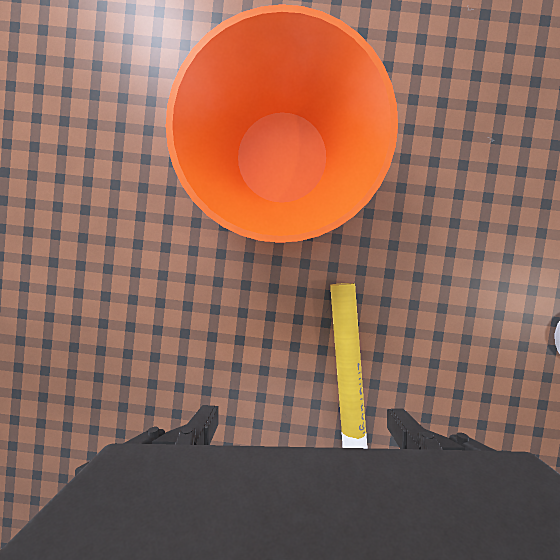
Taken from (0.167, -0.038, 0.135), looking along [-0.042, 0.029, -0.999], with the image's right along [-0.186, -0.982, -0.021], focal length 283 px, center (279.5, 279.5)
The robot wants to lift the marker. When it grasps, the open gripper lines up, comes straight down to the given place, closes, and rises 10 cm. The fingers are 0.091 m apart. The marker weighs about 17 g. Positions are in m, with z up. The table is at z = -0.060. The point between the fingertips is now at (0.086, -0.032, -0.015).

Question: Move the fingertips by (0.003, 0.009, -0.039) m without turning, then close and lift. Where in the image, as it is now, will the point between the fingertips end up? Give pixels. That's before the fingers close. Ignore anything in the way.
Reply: (284, 384)

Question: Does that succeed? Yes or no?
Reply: No

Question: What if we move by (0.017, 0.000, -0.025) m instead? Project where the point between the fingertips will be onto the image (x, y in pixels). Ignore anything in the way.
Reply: (294, 368)

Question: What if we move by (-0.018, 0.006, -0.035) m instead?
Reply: (294, 416)
